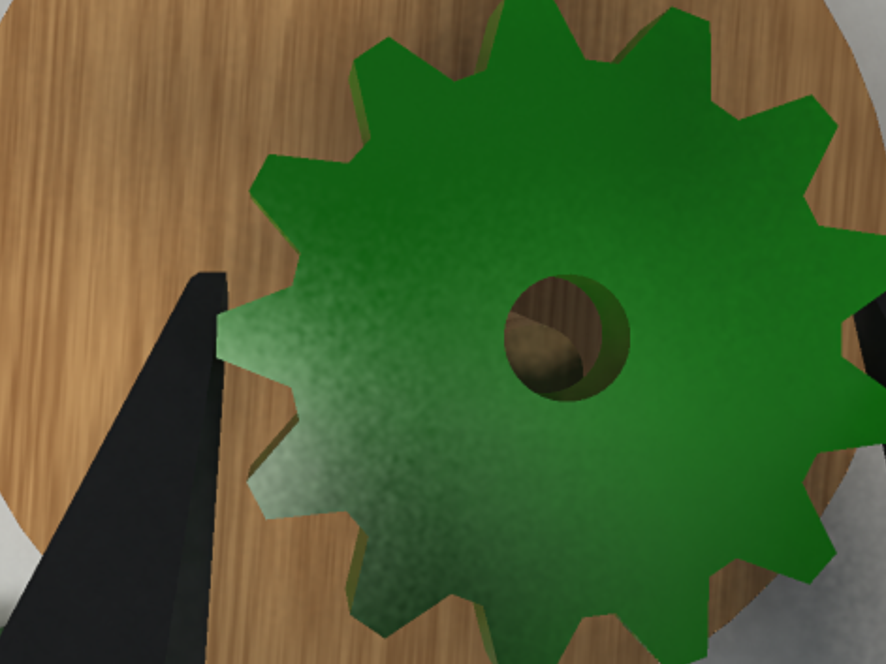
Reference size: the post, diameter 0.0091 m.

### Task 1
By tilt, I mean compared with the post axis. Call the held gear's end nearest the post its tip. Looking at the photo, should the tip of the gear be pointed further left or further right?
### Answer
It should be pointed further right.
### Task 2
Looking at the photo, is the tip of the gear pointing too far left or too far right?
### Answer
It's pointing too far left.
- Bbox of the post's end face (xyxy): [484, 324, 583, 423]
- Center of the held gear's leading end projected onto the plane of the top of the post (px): [530, 327]
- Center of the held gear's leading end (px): [544, 334]
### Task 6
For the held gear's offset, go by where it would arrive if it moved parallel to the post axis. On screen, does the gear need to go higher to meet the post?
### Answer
No
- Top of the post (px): [533, 374]
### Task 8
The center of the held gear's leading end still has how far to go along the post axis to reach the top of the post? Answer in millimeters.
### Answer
Unclear when looking along the axis: probably 0 to 14 mm. A look from the side would help.
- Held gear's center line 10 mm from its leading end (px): [566, 337]
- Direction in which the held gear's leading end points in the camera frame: [-0.05, 0.01, 1.00]
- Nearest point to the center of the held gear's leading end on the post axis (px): [548, 384]
